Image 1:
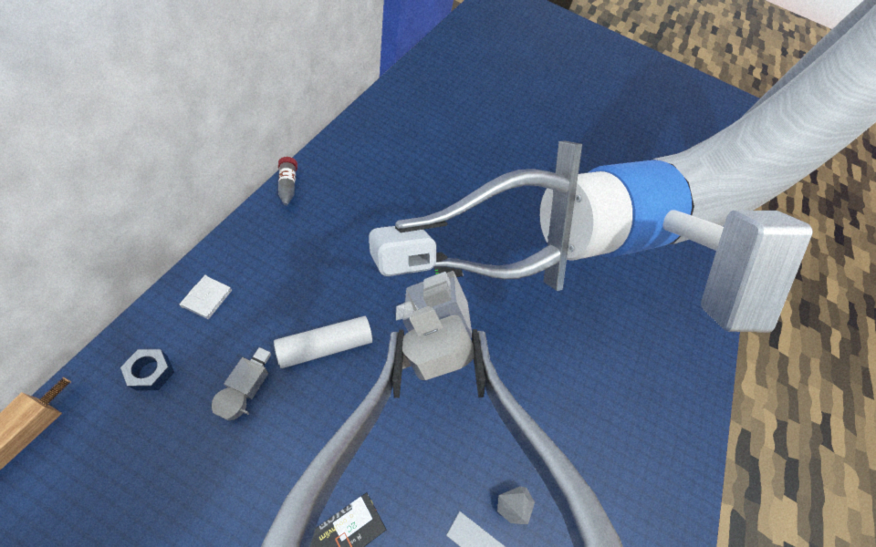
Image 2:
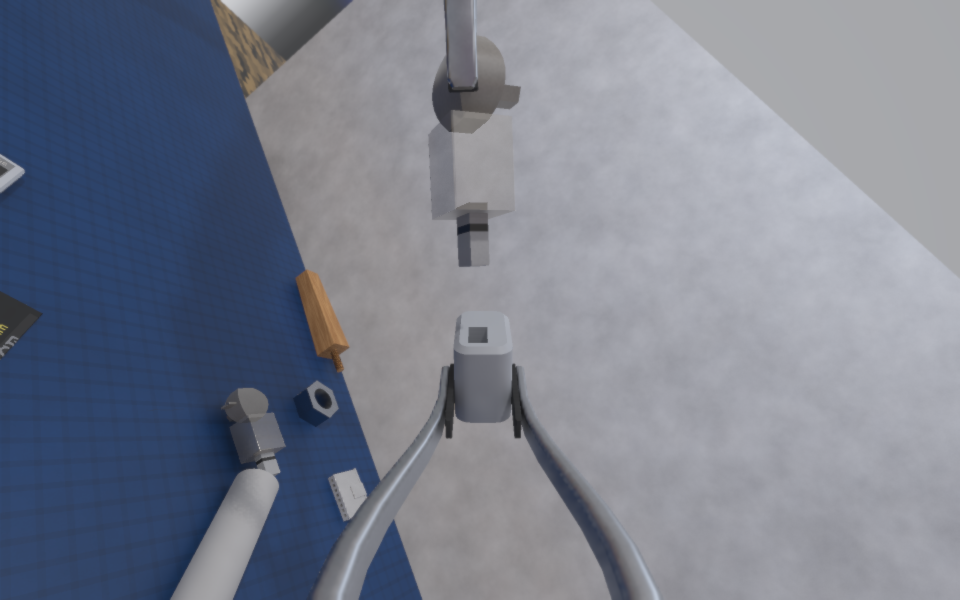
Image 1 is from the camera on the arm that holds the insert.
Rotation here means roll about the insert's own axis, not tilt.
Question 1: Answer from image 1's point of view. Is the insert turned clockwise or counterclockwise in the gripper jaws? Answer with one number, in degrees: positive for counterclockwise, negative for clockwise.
22.4
